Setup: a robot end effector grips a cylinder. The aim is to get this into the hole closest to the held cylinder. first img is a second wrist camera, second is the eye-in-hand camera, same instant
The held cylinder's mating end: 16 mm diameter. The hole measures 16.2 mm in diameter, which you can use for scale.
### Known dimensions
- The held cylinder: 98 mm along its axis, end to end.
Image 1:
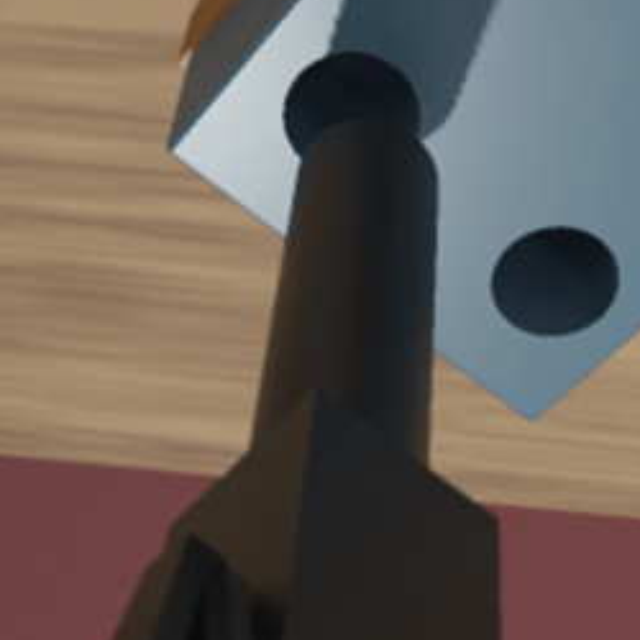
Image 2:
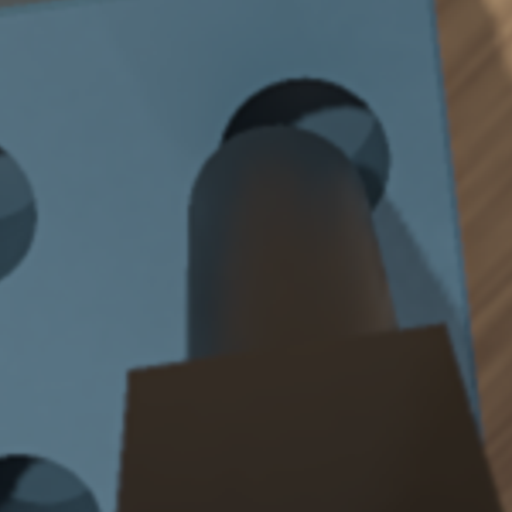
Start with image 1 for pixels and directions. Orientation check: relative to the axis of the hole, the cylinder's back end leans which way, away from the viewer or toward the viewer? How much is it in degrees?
0 deg
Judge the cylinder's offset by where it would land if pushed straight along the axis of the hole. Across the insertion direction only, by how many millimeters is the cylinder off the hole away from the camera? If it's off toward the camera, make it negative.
+1.4 mm
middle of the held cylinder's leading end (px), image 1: [367, 185]
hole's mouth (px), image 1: [351, 118]
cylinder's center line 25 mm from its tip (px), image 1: [354, 308]
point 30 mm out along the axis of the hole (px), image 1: [342, 252]
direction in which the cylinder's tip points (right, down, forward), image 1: [0.05, -0.67, 0.74]
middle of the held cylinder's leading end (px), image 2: [278, 213]
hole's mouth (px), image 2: [304, 162]
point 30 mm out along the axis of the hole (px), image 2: [313, 273]
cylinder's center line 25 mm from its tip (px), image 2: [289, 311]
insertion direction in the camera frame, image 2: [-0.06, -0.45, 0.89]
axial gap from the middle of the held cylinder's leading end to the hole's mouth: 13.1 mm
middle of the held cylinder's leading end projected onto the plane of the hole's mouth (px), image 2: [276, 169]
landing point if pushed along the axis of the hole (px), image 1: [370, 130]
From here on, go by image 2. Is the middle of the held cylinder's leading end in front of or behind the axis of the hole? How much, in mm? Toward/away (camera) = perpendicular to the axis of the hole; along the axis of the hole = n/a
behind, 0.5 mm
